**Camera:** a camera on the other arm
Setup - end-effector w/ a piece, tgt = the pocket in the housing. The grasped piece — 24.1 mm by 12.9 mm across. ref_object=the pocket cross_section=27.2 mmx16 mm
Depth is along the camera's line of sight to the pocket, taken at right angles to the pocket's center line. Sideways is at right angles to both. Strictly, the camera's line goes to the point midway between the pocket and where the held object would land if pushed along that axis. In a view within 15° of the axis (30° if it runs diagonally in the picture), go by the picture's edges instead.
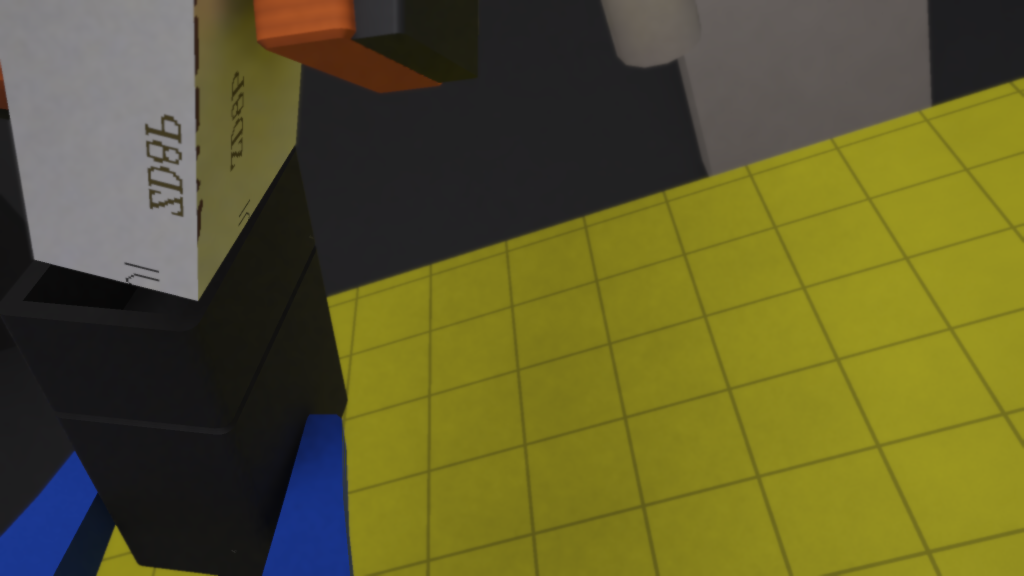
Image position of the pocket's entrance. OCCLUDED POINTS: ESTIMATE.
(161, 219)

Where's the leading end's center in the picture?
(180, 198)

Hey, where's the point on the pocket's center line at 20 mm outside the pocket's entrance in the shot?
(100, 45)

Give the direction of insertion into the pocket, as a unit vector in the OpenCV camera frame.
[0.01, 0.74, 0.67]

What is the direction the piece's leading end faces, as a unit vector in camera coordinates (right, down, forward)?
[-0.21, 0.73, 0.64]

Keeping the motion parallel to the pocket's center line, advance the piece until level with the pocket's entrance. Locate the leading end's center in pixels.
(210, 290)

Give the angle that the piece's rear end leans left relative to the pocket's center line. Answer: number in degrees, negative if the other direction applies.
-12

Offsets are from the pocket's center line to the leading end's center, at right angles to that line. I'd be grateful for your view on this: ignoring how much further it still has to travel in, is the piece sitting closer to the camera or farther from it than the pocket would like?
closer

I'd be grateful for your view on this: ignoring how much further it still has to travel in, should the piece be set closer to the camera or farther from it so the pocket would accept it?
farther

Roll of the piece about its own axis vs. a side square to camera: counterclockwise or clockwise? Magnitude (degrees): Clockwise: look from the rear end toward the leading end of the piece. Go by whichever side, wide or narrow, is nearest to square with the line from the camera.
24 degrees clockwise

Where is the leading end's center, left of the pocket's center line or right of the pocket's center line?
right

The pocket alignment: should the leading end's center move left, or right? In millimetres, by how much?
2.3 mm left

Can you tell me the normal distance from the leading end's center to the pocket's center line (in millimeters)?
13.6
